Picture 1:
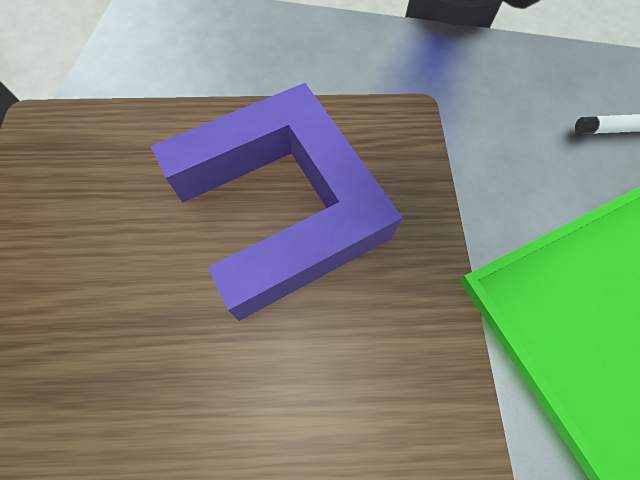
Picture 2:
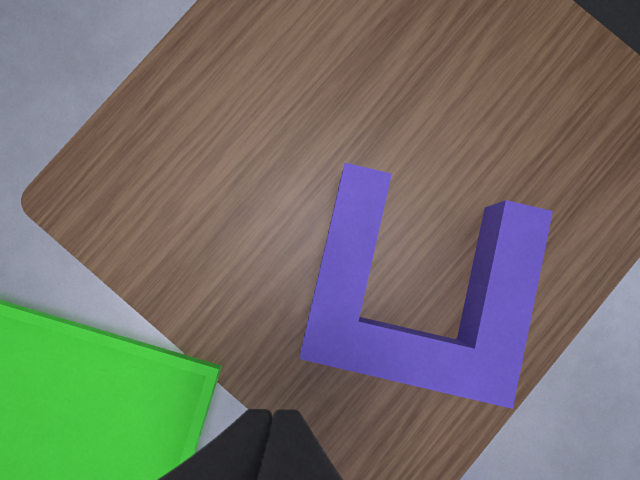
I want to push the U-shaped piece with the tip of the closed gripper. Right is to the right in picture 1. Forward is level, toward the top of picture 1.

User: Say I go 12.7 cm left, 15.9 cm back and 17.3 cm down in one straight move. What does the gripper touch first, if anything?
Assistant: Nothing
